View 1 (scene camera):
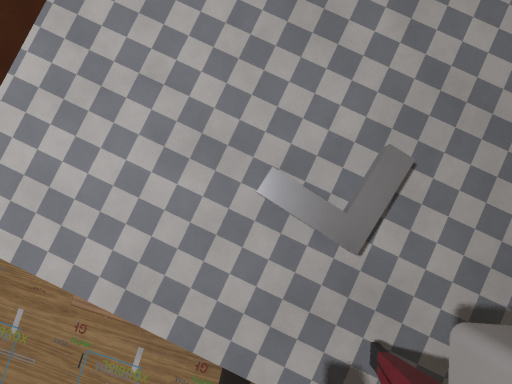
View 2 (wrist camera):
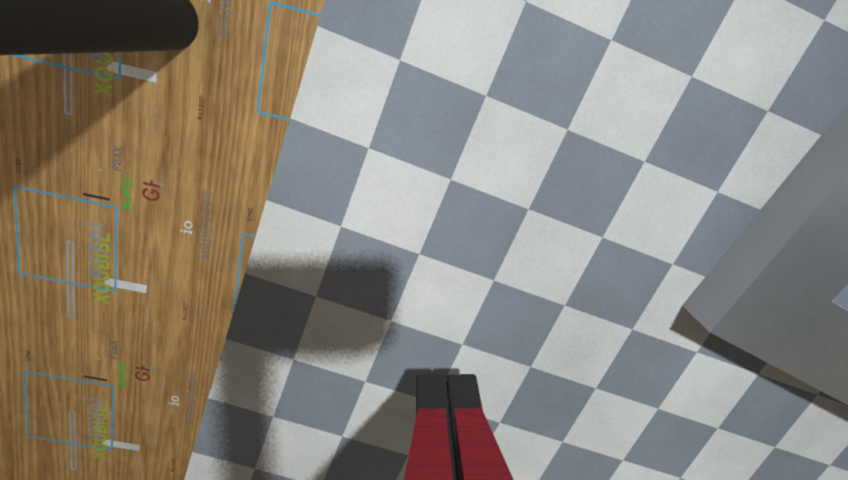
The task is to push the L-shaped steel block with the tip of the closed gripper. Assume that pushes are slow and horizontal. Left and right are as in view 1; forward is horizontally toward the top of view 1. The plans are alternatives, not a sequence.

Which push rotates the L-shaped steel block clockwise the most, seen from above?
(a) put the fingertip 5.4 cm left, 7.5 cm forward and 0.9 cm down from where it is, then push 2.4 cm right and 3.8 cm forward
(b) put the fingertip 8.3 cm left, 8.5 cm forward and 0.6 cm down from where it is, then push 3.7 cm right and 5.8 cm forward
(b)

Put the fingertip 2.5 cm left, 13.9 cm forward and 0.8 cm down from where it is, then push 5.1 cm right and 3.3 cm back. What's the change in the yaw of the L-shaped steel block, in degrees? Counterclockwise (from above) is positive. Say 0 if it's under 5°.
-19

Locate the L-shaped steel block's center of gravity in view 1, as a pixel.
[339, 200]

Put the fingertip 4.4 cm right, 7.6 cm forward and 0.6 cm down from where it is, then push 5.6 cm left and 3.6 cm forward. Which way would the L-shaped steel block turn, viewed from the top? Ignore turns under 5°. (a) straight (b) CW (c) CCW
a

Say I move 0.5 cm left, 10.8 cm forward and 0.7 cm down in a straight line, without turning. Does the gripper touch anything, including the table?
Yes.
